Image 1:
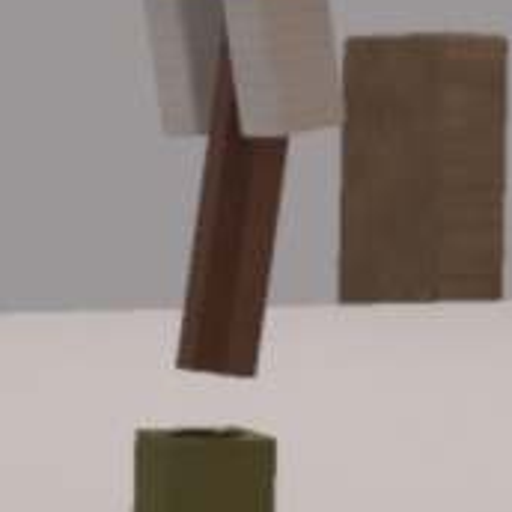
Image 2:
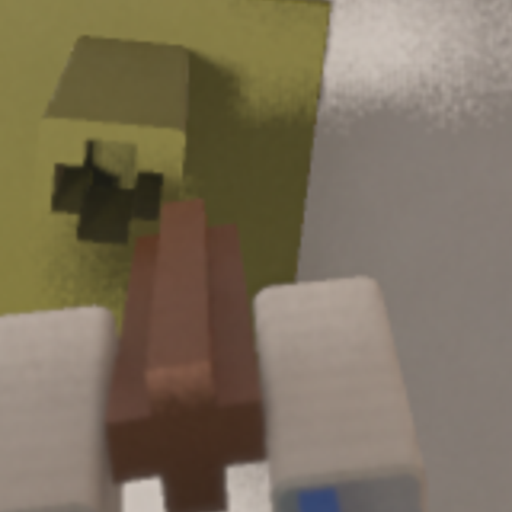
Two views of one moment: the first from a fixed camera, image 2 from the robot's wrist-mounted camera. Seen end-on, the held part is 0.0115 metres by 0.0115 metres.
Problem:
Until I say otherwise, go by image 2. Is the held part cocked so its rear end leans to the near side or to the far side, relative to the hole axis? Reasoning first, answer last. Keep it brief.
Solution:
Tip at [189, 249]
50 mm back along its center line: [188, 415]
If it were straight, that would be at [183, 492]
The difference has a component of 74.8 px to the near side
At about 11.85 px/mm, that's 74.8 / 11.85 = 6.3 mm
Its rear end leans asin(6.3 / 50) = 7° that way, so its tip points to the far side
Final answer: Near side
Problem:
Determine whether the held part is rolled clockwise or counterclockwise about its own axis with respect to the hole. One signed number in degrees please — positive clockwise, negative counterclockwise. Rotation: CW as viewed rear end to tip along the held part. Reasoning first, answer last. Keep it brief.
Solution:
Across its tip, its midline runs from [139, 256] to [239, 242]
Matched to the hole, that would run from [139, 245] to [239, 253]
So it's rolled about 13° counterclockwise
Final answer: -13
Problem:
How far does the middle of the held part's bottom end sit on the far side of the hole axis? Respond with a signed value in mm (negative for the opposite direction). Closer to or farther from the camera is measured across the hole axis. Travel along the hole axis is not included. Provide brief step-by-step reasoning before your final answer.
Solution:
Image 2: tip at [189, 249], hole at [107, 192]
Image 1: tip at [215, 373], hole at [205, 434]
Let g be the gap along the axis, d the offset away from image 2's camera, and s the offset to the right in image 2
s ≈ 10.4 mm
In image 2 it looks 4.6 mm out along the axis: 0.34 g + 0.94 d - 0.09 s = 4.6
In image 1 it looks 9.0 mm out along the axis: 0.99 g - 0.04 d - 0.11 s = 9.0
Solving: g = 10.3 mm, d = 2.2 mm
Final answer: 2.2
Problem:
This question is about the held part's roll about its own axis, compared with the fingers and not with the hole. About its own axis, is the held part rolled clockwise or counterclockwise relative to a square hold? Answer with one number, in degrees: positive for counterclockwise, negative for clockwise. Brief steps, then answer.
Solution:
Across its tip, its midline runs from [139, 256] to [239, 242]
Square in the fingers, that would run from [139, 255] to [239, 243]
So it's rolled about 1° counterclockwise
Final answer: 1
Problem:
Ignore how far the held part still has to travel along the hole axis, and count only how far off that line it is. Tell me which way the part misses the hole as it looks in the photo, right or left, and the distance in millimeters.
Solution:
Right, 10.4 millimeters
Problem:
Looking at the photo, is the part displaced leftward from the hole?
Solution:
No
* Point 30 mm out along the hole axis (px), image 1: [209, 238]
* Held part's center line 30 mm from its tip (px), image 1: [243, 174]
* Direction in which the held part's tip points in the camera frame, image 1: [-0.13, 0.99, -0.07]
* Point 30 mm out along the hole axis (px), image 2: [85, 293]
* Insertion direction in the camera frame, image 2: [-0.09, -0.21, 0.97]
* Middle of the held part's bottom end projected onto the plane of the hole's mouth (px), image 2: [190, 218]
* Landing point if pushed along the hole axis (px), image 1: [214, 442]
